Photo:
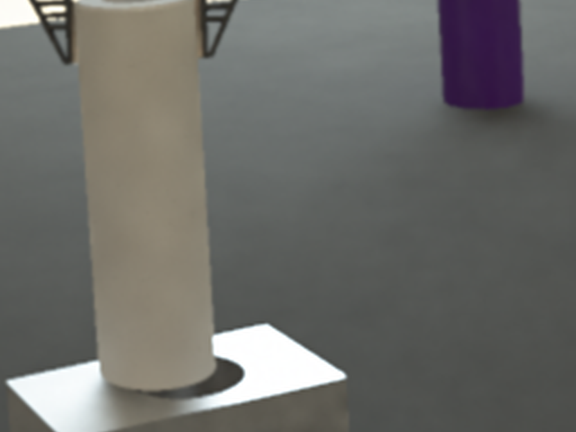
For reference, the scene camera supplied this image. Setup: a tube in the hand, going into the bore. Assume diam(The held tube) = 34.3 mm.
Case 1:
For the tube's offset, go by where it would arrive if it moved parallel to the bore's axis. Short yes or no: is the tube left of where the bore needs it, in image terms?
Yes

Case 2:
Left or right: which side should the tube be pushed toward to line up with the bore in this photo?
right

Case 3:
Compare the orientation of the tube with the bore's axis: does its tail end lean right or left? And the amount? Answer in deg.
0.3° right

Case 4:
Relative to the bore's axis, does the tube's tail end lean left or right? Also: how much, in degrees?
0.3° right
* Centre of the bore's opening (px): (185, 375)
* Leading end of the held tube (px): (157, 367)
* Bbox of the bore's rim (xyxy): [125, 352, 246, 399]
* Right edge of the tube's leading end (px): (215, 364)
